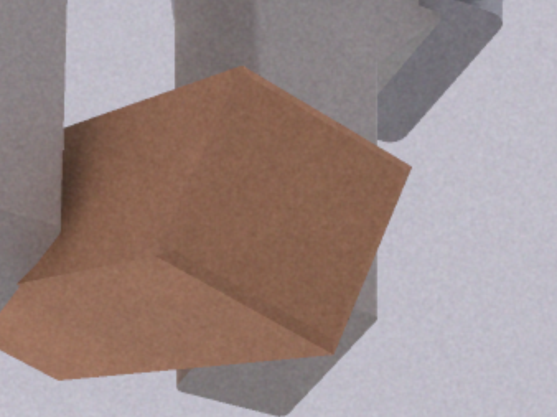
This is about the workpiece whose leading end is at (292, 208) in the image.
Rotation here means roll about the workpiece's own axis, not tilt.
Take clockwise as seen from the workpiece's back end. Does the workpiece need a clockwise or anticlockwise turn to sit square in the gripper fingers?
clockwise
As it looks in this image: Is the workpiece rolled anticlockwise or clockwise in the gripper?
clockwise
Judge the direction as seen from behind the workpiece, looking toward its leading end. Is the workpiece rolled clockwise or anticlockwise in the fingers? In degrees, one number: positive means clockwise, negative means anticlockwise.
-13
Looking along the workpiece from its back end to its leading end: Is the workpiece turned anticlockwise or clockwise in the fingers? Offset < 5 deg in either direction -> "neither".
anticlockwise
